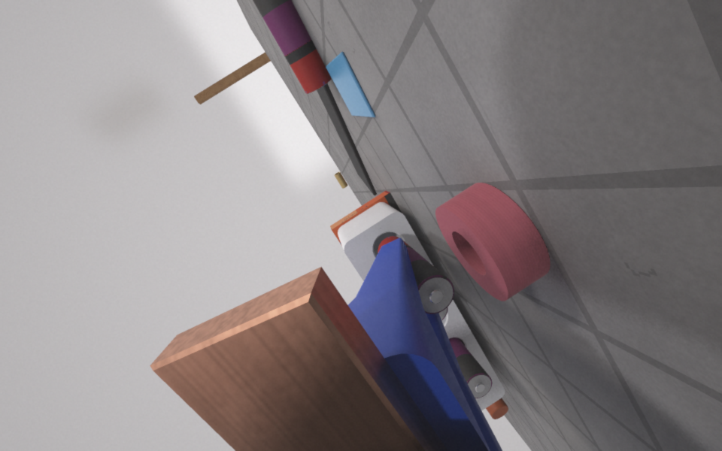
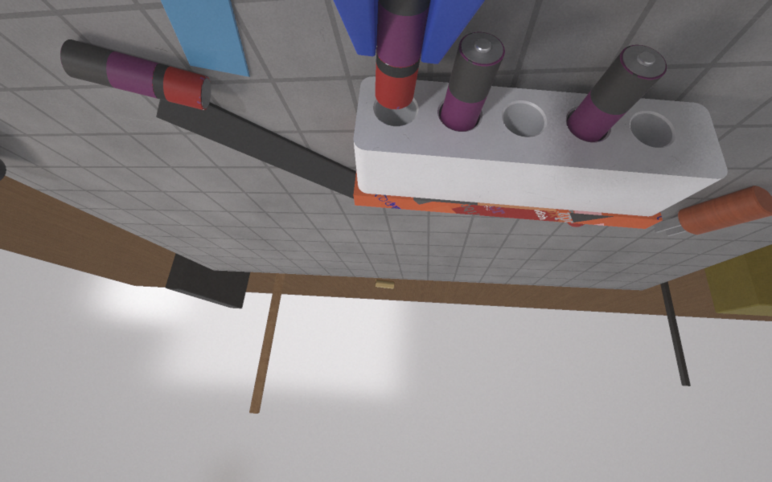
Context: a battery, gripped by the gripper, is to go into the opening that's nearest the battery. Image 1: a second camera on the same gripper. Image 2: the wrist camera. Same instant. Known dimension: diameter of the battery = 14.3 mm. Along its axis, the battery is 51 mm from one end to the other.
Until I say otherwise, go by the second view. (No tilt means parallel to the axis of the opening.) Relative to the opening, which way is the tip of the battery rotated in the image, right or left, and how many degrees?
Left, 2 degrees
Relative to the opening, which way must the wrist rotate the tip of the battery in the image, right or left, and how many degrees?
Right, 2 degrees
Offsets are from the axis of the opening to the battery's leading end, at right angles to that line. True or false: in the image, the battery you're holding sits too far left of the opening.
True
